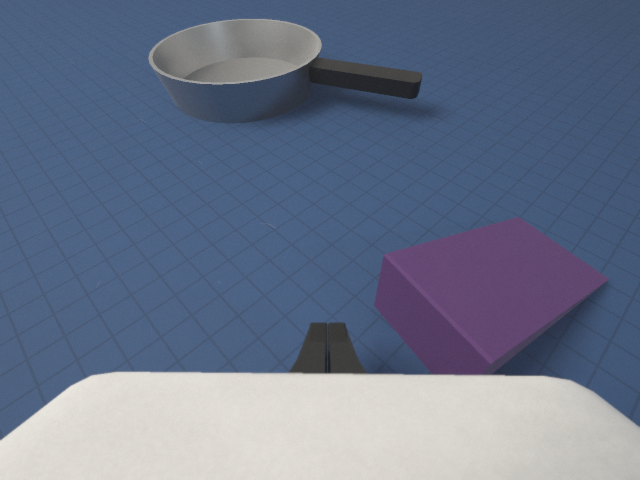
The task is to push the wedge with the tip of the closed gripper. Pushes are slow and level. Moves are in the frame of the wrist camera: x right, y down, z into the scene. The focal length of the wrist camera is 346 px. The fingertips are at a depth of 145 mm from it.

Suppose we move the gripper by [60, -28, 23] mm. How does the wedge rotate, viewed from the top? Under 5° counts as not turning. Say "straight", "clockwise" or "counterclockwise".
clockwise
